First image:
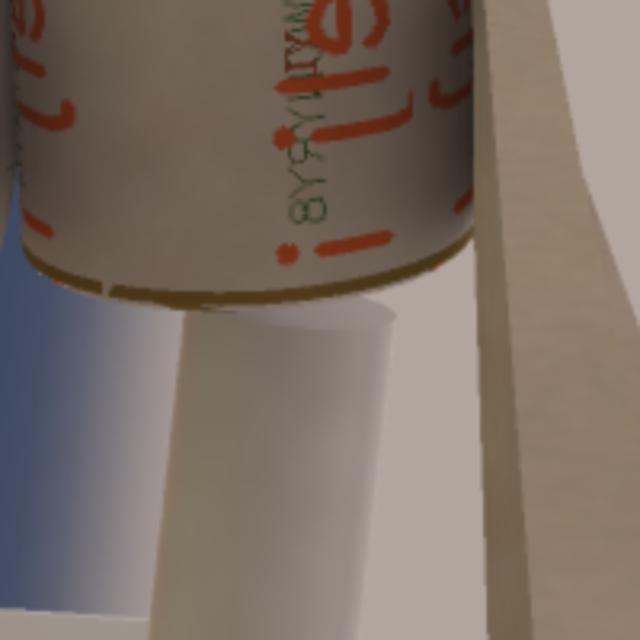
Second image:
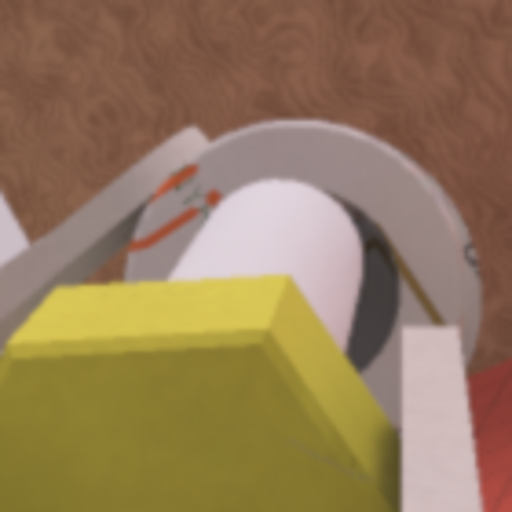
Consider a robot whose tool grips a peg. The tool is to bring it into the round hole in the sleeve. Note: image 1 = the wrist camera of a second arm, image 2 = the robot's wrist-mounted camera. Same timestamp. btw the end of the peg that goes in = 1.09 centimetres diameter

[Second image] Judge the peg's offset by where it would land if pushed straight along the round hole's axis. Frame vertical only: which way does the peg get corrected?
Toward the bottom
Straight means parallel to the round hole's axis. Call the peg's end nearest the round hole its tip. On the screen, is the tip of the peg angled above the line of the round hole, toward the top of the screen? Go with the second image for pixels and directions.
Yes
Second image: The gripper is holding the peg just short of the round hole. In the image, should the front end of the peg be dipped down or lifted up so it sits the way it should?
down
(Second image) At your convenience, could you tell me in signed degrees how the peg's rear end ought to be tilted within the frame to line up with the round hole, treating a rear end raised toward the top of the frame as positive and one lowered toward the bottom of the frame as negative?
+11°
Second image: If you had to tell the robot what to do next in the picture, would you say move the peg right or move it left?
I'd say move it right.
